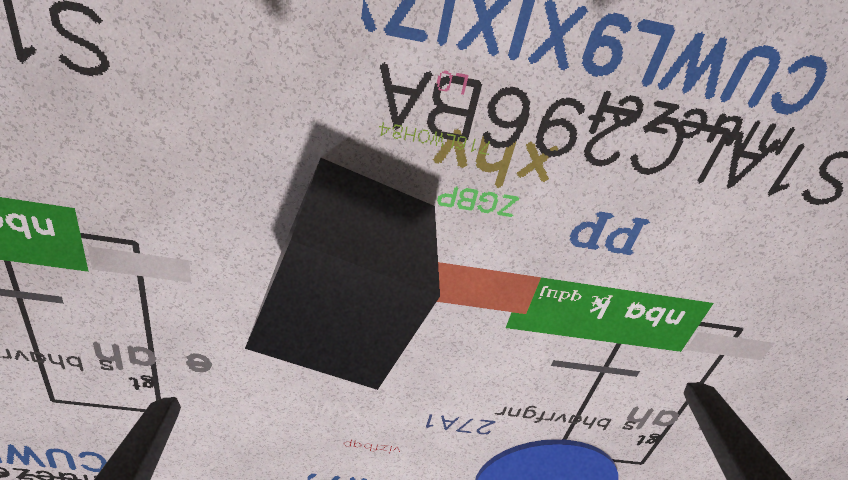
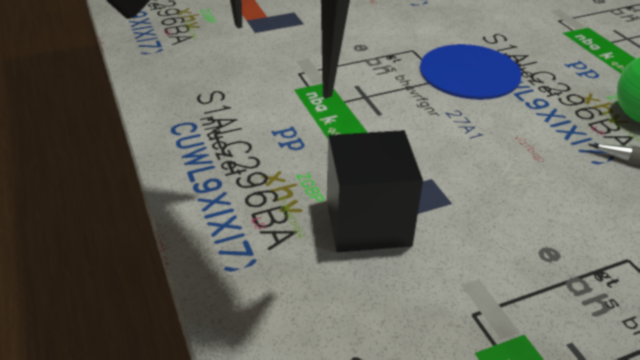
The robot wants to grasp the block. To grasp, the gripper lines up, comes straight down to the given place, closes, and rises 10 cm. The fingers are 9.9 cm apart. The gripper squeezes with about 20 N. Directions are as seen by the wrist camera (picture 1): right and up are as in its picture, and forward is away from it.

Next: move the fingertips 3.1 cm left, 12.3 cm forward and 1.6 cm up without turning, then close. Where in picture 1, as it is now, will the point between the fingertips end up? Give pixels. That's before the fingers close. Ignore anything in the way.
[356, 273]

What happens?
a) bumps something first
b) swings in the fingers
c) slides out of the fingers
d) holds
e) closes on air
d
